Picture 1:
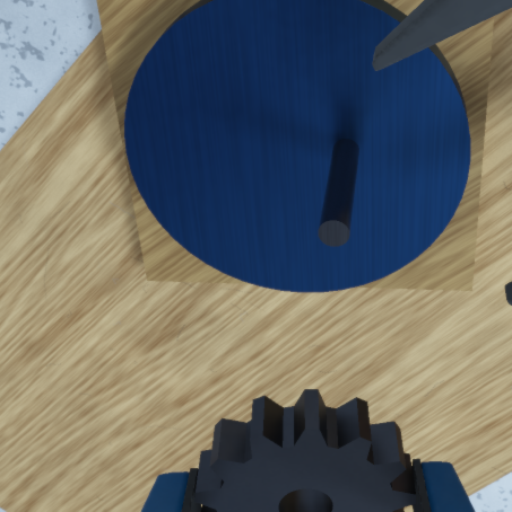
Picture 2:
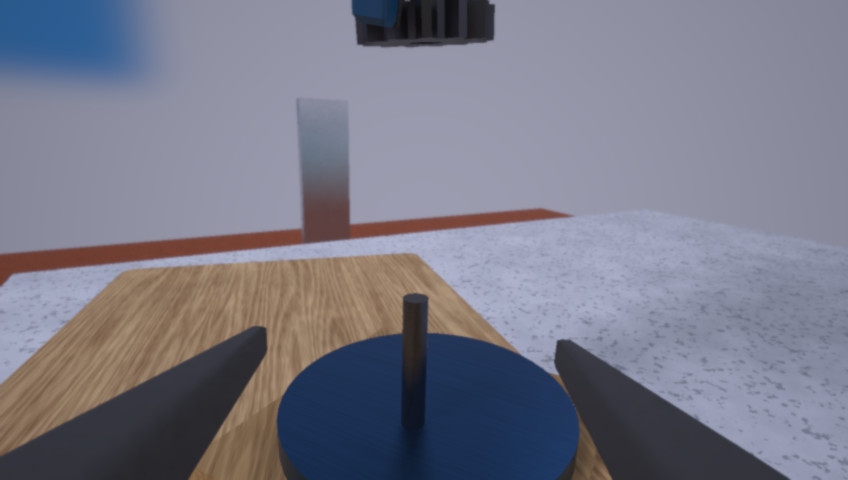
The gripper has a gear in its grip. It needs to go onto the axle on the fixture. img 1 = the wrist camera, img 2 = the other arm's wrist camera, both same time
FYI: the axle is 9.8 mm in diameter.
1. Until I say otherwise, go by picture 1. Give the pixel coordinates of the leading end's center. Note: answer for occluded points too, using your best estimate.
(305, 465)

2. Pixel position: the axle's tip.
(333, 233)

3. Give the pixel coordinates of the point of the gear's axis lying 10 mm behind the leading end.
(305, 506)

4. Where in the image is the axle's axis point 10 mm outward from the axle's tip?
(330, 252)

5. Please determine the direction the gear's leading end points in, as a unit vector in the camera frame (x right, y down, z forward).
[-0.05, -0.50, 0.86]

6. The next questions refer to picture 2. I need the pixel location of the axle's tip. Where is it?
(415, 297)

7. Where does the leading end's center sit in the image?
(425, 43)

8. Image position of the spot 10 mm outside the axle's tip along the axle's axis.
(416, 272)

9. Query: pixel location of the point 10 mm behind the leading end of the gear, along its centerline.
(424, 8)

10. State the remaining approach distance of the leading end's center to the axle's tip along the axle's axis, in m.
0.0885 m

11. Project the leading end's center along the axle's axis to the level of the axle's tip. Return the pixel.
(418, 300)

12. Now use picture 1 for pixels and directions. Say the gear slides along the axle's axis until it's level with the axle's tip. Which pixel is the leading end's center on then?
(339, 227)

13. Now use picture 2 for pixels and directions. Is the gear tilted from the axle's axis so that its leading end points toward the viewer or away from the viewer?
away

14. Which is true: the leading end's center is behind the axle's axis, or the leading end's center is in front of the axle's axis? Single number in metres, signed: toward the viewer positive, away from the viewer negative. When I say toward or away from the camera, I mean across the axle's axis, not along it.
+0.0025

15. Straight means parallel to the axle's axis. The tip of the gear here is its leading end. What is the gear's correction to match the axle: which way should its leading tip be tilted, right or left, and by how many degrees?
Left, 3 degrees

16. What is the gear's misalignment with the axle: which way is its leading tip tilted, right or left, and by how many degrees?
Right, 3 degrees

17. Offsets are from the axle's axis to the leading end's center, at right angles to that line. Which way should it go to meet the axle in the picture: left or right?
Left

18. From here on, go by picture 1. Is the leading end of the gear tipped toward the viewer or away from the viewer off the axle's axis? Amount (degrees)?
away, 1 degree

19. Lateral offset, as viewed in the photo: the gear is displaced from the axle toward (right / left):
Right
